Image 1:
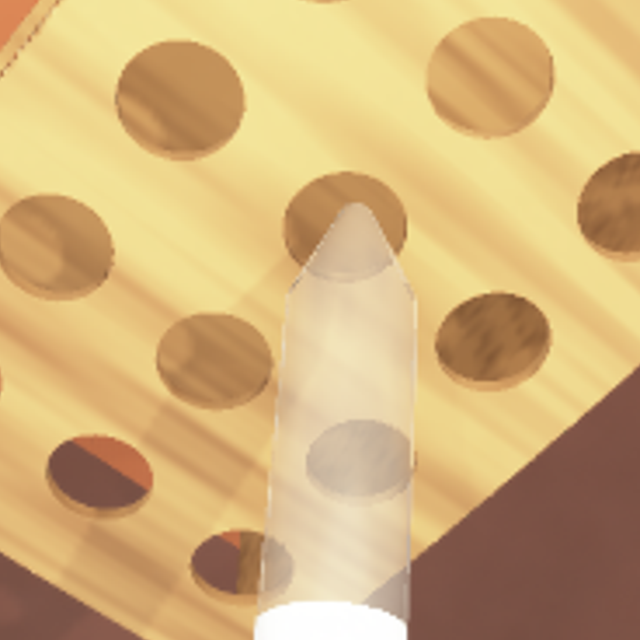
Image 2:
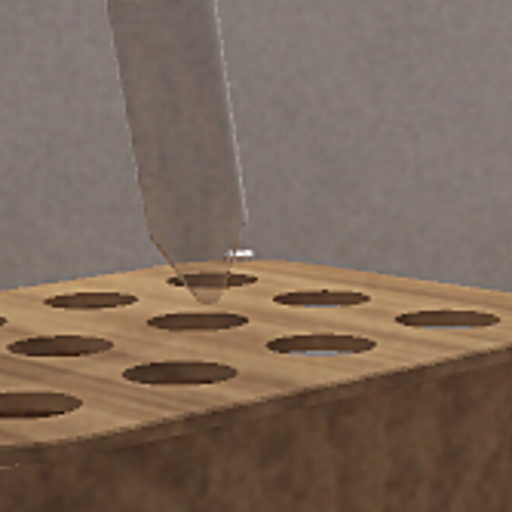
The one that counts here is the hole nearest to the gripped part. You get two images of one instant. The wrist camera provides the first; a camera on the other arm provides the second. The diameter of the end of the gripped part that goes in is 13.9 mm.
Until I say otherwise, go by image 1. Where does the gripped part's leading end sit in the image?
[356, 213]

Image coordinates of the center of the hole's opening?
[345, 228]

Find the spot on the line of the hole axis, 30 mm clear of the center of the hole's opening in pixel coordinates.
[354, 376]

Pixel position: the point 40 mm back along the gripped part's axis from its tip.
[337, 540]

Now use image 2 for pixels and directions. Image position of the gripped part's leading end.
[208, 297]

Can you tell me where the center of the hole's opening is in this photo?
[197, 321]

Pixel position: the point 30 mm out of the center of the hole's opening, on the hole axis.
[194, 106]

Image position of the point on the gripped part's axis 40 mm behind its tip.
[167, 41]

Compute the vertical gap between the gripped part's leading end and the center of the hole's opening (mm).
2.8 mm

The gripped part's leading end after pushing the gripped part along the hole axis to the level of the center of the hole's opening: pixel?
[209, 316]

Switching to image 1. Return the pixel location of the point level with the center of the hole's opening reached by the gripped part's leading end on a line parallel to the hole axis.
[355, 201]

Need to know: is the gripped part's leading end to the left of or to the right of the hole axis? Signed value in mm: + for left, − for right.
-1.4

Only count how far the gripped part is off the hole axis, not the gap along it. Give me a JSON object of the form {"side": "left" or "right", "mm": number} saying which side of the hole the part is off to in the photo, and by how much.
{"side": "right", "mm": 1.4}

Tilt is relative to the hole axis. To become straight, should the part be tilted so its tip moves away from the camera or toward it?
It should be tilted so its tip moves away from the camera.

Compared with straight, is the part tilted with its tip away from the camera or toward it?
It's tilted with its tip toward the camera.

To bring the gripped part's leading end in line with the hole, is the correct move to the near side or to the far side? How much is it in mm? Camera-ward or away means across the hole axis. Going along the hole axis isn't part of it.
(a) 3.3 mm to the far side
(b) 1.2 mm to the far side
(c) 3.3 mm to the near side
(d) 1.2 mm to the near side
a

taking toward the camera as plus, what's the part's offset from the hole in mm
+3.3 mm

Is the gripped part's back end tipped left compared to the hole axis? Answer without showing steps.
yes

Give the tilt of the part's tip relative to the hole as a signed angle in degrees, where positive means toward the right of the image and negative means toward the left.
+6°

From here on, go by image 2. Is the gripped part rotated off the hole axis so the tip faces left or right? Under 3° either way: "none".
right

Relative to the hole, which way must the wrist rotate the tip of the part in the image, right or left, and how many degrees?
Left, 7 degrees
